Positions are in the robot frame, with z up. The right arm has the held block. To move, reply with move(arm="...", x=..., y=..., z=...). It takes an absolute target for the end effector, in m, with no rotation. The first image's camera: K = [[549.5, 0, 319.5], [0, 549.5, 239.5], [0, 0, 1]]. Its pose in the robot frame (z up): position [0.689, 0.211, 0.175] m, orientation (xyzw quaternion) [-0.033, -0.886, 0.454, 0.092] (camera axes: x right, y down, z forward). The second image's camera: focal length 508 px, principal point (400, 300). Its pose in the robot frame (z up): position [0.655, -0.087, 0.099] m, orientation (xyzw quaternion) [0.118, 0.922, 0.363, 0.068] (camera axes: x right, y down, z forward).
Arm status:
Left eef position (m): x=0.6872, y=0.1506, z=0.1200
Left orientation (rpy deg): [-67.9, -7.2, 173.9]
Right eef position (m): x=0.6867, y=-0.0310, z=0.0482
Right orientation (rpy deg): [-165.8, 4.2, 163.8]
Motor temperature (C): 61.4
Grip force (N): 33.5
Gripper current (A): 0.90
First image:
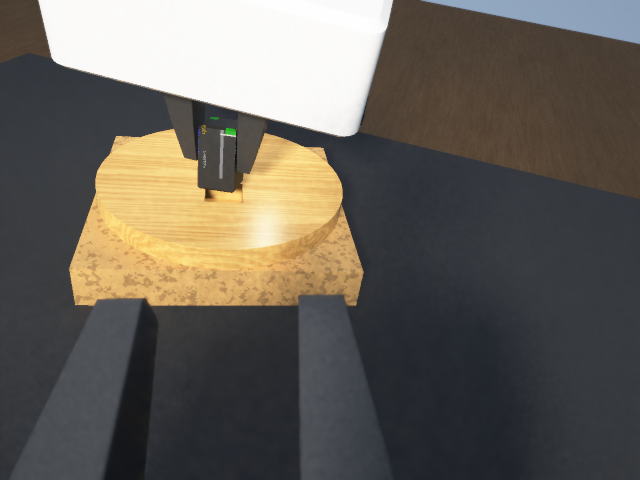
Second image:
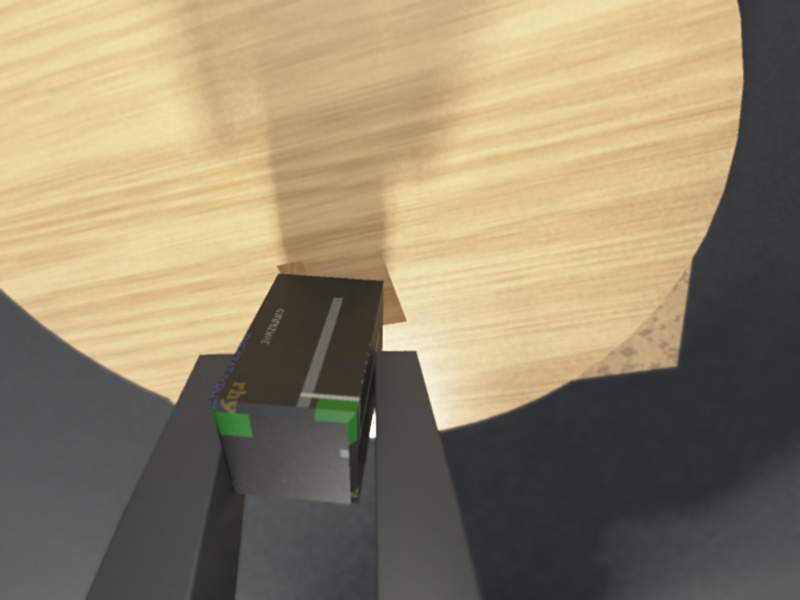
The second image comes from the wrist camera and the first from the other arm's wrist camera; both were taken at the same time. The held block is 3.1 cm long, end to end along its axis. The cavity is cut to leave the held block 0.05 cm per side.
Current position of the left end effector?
x=0.6872, y=0.1506, z=0.1200

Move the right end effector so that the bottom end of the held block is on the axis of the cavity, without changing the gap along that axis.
move(arm="right", x=0.6850, y=-0.0317, z=0.0482)

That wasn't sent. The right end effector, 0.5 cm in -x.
move(arm="right", x=0.6817, y=-0.0310, z=0.0482)
